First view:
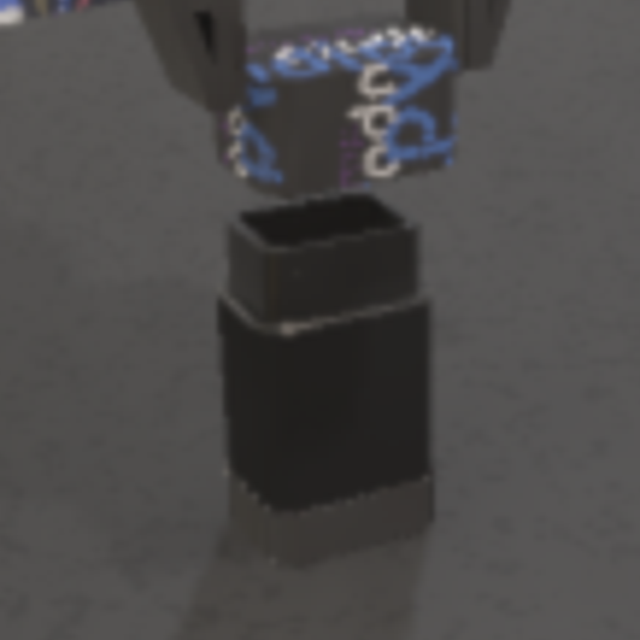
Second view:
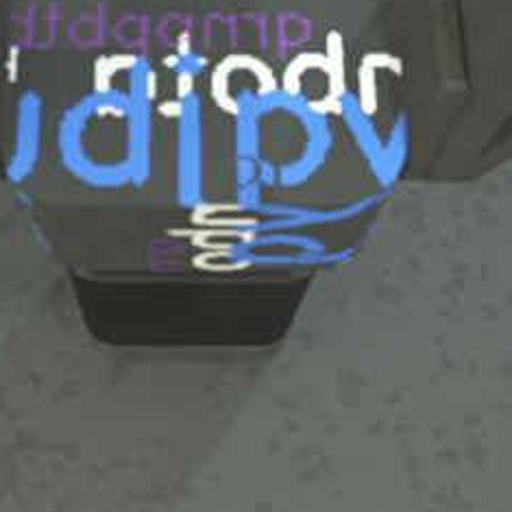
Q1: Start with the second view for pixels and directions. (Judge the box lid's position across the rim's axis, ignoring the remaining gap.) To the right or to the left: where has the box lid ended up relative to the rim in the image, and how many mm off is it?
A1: To the right, 1 mm

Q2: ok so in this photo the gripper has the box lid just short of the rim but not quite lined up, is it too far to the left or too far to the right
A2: too far to the right

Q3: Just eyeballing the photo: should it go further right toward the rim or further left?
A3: It should go further left.

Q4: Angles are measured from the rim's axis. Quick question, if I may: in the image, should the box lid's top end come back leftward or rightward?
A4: It should come back 2° rightward.

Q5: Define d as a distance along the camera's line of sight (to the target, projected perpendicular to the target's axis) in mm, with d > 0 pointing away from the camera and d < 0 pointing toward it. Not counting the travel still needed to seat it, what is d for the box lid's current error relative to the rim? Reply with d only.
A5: -5

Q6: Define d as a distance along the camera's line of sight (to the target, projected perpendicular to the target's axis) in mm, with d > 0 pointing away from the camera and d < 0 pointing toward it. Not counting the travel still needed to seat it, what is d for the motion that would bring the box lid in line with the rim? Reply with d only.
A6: 5
